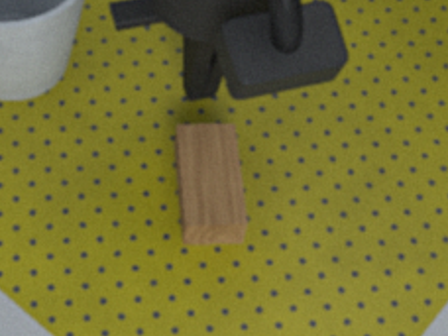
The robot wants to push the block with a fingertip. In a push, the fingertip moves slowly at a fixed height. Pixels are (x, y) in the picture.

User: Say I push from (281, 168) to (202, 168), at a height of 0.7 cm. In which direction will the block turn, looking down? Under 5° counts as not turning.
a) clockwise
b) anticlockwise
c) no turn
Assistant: b
